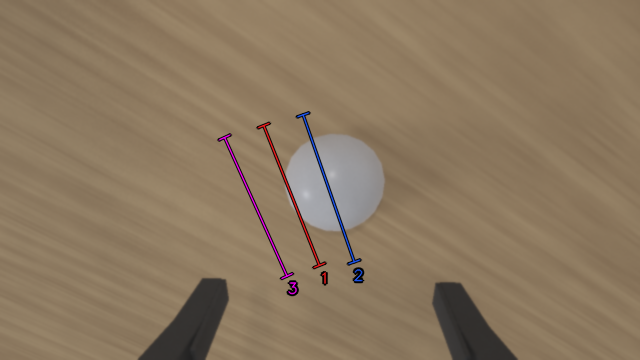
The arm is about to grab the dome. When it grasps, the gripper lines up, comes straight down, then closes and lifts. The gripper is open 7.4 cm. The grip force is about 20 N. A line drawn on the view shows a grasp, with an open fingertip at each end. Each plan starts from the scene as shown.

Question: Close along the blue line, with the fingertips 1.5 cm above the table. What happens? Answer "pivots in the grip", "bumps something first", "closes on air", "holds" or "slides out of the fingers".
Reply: slides out of the fingers

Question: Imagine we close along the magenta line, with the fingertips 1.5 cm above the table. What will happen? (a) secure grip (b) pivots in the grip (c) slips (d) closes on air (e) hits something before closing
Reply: d
